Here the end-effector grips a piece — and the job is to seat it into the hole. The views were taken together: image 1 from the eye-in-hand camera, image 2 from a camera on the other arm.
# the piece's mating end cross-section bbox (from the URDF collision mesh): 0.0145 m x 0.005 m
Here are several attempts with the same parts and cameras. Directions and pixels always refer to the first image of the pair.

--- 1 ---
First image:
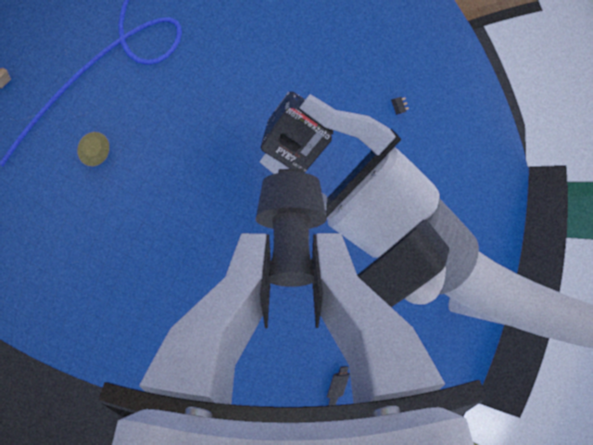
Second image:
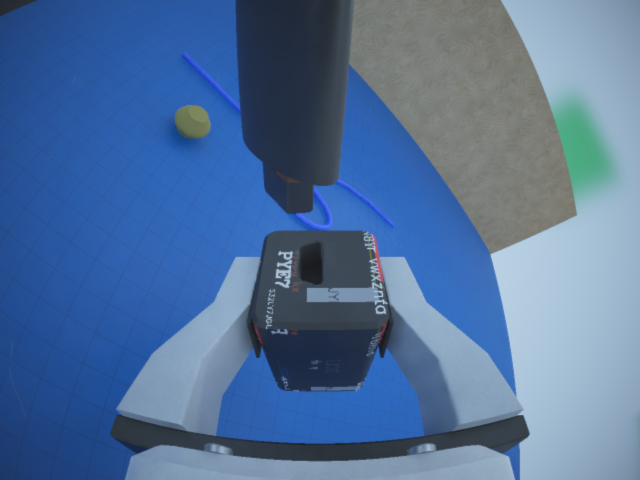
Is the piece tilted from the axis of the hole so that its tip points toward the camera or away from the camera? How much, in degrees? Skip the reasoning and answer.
away, 3°
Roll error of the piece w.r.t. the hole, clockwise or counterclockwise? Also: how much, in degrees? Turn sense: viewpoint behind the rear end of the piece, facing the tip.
counterclockwise, 35°
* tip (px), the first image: (291, 172)

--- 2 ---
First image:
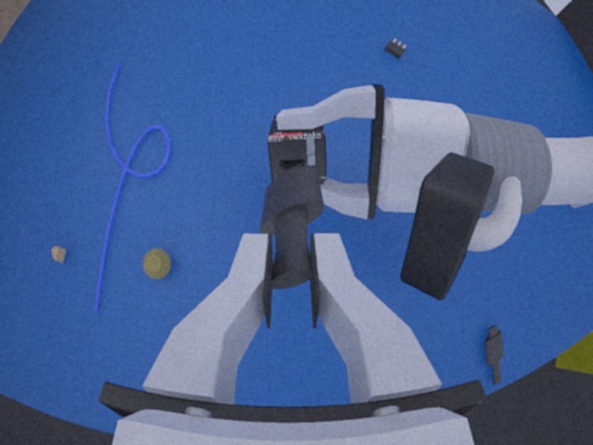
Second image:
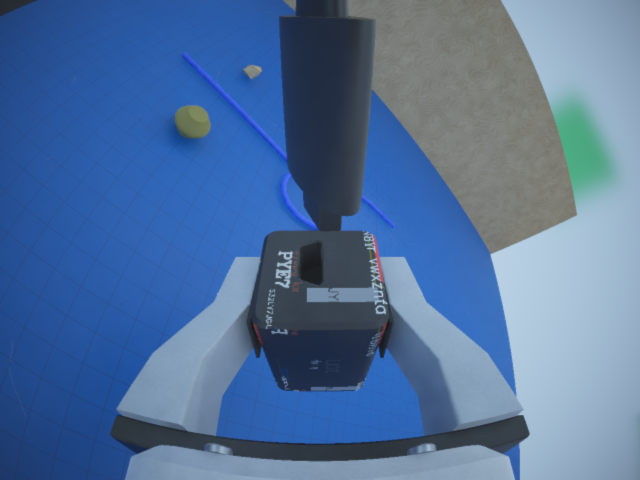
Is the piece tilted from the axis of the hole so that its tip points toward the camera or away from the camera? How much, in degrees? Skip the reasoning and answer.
0°
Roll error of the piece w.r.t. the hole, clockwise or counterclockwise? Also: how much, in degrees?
counterclockwise, 24°
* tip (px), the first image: (291, 172)

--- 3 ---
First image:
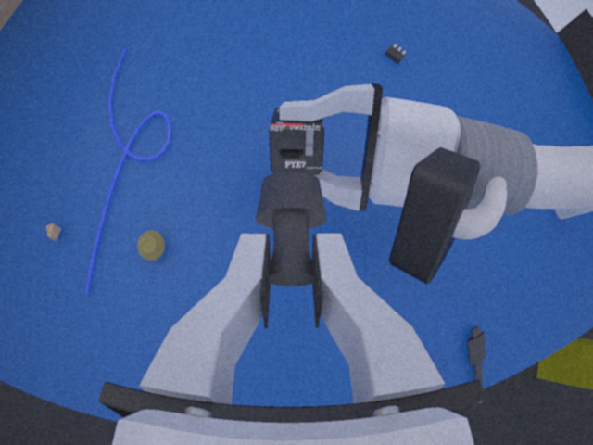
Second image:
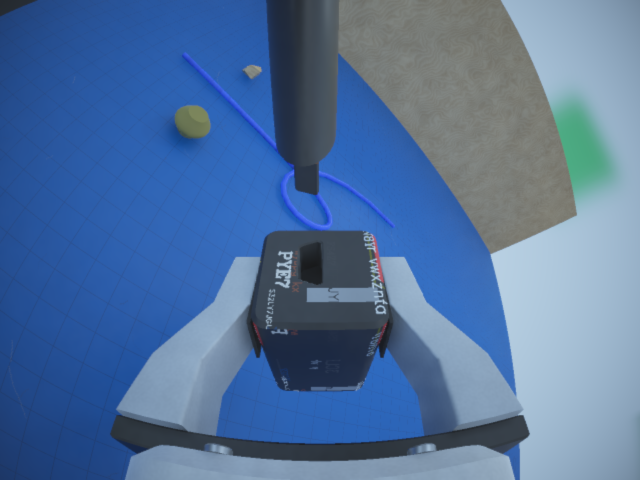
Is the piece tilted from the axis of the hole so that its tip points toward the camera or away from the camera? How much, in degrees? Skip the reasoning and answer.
0°
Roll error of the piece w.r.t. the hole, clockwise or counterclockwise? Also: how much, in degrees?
0°
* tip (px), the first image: (291, 172)

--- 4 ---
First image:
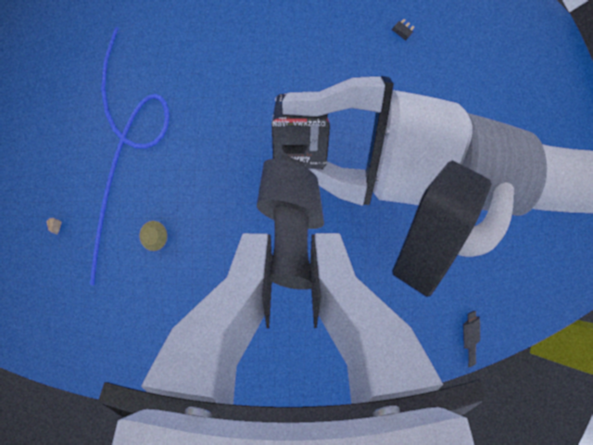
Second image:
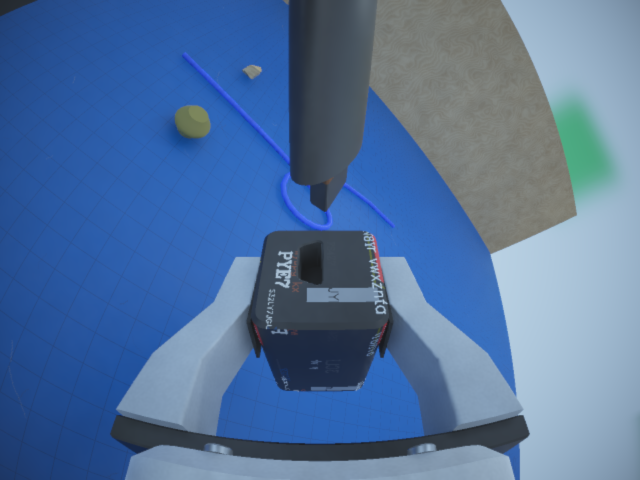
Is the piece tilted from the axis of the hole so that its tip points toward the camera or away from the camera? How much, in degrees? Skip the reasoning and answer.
away, 2°
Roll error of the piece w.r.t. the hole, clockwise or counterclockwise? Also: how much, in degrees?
clockwise, 22°
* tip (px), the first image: (291, 161)

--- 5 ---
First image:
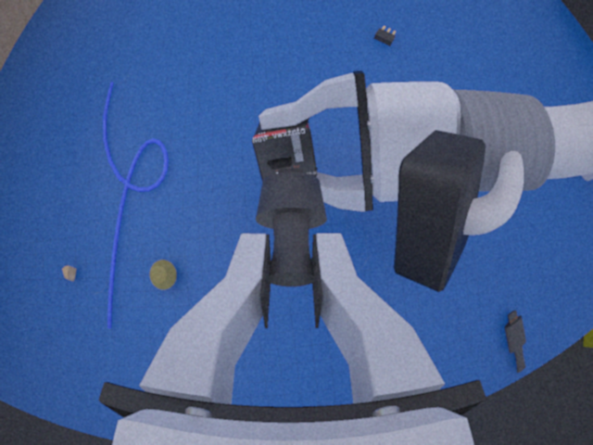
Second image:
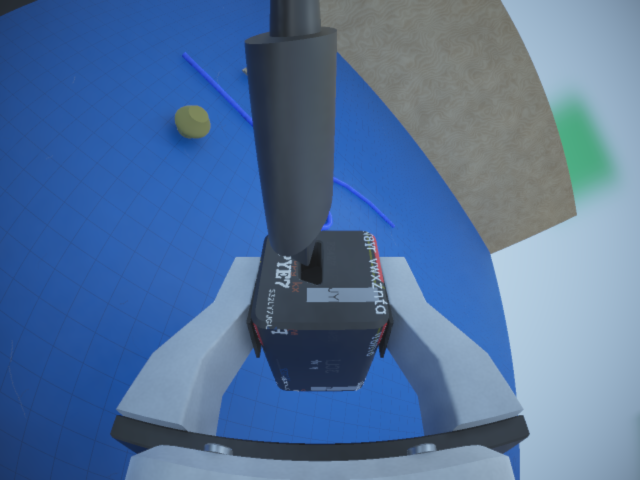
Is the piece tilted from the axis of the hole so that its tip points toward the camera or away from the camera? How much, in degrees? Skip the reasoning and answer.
0°
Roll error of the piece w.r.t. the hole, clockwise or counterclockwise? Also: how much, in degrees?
clockwise, 10°
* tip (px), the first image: (291, 172)
